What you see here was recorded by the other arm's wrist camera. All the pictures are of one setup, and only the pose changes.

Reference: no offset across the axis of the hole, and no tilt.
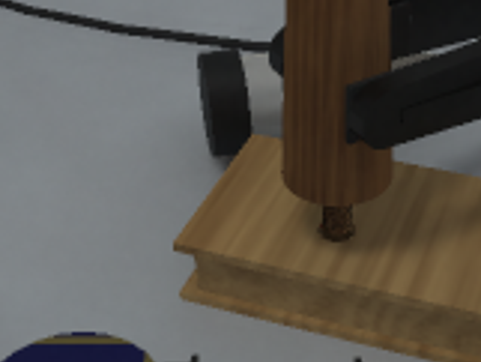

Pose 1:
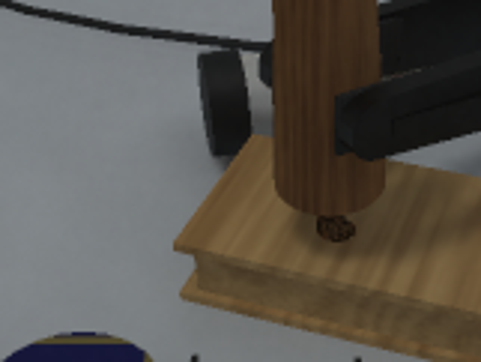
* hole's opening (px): (337, 230)
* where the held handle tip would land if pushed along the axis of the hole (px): (331, 232)

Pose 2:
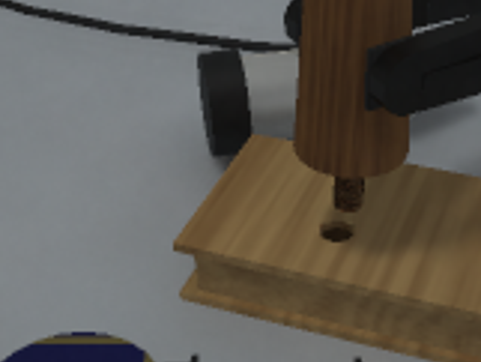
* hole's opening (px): (337, 230)
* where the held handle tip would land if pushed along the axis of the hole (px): (347, 239)

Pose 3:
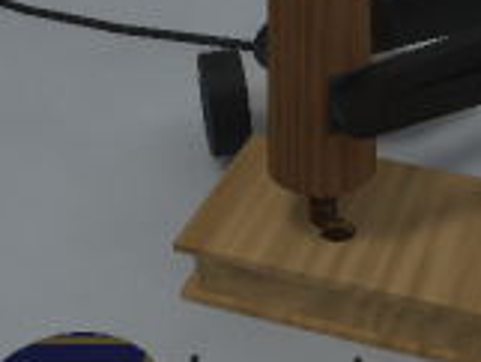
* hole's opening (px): (337, 230)
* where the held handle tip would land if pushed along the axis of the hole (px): (323, 220)

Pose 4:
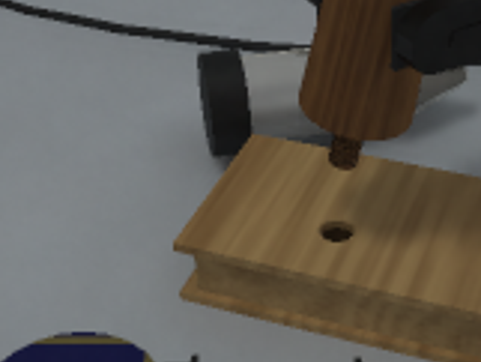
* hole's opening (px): (337, 230)
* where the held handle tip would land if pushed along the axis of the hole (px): (342, 227)

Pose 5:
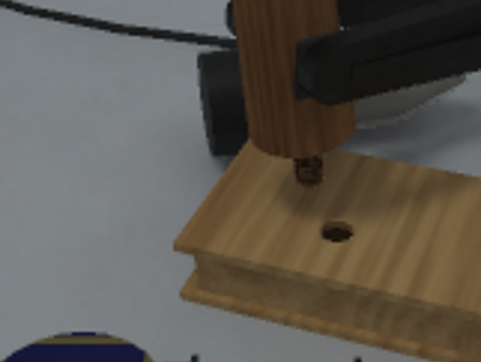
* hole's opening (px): (337, 230)
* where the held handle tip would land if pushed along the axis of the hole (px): (310, 200)

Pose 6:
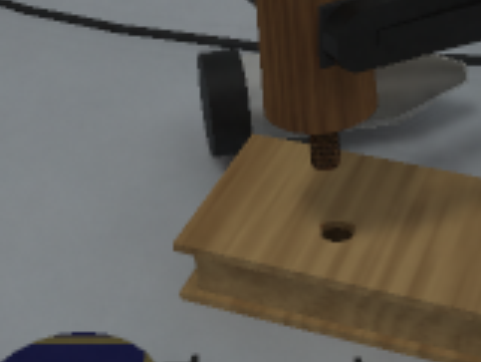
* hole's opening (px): (337, 230)
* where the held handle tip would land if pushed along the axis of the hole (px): (326, 222)

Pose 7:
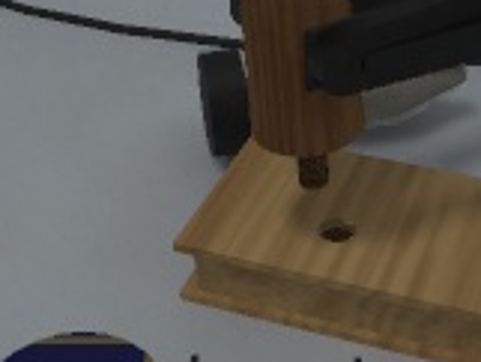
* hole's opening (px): (337, 230)
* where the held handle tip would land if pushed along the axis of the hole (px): (314, 229)
